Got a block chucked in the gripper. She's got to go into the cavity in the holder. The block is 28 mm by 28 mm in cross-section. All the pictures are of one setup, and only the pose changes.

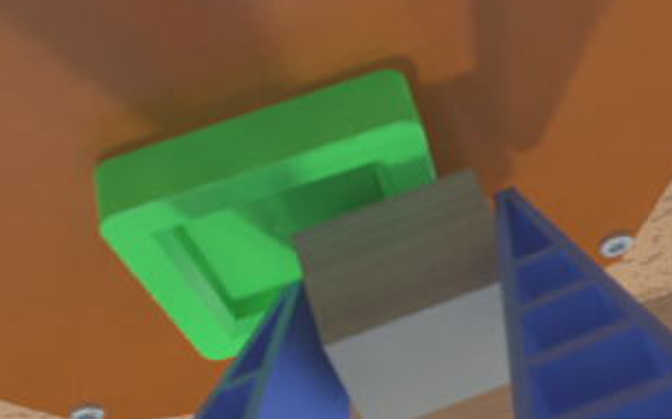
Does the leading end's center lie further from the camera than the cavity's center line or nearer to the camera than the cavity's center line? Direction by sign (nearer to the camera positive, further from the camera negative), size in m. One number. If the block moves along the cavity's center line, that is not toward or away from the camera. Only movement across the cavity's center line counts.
-0.0038
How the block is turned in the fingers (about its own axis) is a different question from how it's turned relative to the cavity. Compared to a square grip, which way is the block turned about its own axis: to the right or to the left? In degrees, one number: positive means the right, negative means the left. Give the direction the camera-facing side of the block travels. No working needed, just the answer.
13
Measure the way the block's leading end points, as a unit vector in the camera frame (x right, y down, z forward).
[-0.28, -0.75, 0.60]

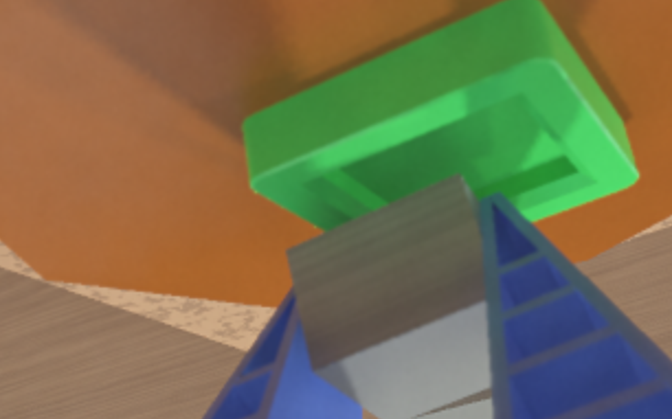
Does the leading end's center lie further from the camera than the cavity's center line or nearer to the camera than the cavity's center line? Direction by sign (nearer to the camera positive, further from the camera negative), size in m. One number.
-0.0077
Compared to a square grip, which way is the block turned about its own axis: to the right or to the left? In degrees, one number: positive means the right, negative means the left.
0
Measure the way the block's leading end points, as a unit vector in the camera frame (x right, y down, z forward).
[-0.23, -0.82, 0.52]

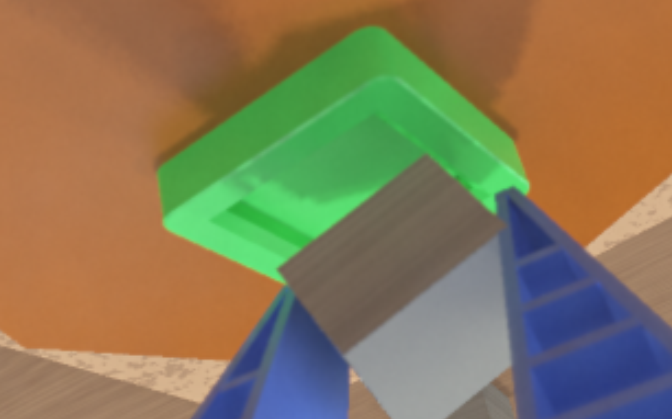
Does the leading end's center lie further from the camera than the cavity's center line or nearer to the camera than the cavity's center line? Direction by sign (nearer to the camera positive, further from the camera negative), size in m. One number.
0.0034
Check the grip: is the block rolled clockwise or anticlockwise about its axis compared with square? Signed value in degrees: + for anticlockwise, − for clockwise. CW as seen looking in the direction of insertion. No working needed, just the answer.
-6
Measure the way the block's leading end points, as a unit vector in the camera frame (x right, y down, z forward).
[-0.52, -0.55, 0.65]
